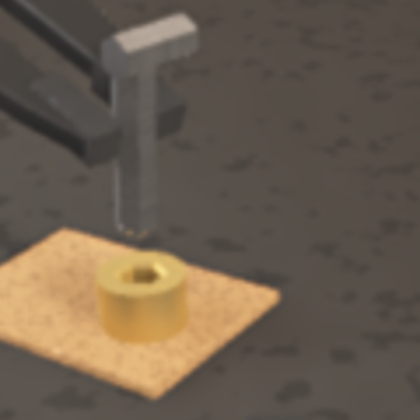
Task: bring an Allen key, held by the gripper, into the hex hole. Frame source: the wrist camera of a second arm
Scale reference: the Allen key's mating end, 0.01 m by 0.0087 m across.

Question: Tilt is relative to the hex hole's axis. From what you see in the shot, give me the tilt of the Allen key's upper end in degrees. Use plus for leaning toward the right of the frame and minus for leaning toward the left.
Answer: 2.5°

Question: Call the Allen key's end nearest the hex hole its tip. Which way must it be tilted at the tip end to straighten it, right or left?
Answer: right

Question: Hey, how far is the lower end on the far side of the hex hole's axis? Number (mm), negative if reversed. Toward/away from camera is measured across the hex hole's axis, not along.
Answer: +1.8

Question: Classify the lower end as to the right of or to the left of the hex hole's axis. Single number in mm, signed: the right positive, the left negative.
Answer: -0.2

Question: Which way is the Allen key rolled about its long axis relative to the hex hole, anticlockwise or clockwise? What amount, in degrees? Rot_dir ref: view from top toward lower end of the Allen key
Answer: Hard to tell from this view: probably between 32.0° clockwise and 6.0° anticlockwise. I'd look again from closer, or from another side.

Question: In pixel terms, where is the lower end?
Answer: (136, 227)

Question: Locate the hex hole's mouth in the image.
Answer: (140, 273)

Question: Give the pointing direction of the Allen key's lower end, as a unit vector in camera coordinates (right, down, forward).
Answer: [0.05, 0.87, 0.49]

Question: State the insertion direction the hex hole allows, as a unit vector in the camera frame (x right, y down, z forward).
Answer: [0.10, 0.88, 0.46]

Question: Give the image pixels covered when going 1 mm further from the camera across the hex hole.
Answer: 2.0

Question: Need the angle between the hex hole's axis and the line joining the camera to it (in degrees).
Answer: 61.7°

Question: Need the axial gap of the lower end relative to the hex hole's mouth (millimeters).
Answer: 11.1 mm

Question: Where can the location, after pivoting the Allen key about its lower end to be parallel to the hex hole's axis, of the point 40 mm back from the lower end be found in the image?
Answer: (124, 59)

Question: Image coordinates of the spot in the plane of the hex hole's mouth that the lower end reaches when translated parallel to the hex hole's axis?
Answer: (139, 269)

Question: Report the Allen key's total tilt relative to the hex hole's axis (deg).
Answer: 3.3°
